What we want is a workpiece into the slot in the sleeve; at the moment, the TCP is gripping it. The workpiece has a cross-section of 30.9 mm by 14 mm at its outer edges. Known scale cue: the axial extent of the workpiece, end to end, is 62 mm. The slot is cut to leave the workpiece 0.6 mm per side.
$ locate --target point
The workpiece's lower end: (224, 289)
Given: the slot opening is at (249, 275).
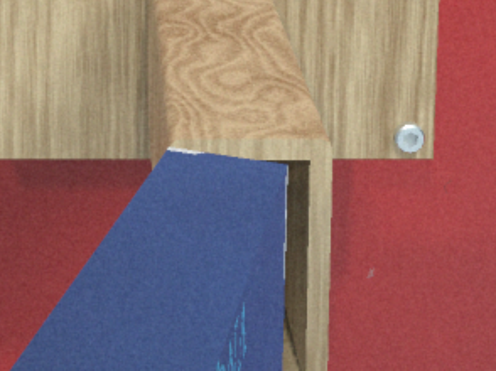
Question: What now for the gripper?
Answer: Tilt the workpiece's tail end 14 degrees right and 14 degrees farther from the camera, pivoting on its tip. Move the workpiece 3.3 mm right and 8.5 mm farther from the camera. Then push it straight in.
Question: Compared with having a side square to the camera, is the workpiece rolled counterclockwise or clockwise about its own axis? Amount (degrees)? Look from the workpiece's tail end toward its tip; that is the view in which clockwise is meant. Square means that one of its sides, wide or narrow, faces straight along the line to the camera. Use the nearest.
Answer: Counterclockwise, 19 degrees
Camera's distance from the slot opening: 15.1 cm
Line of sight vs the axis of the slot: 36 degrees
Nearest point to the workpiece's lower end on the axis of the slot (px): (264, 350)
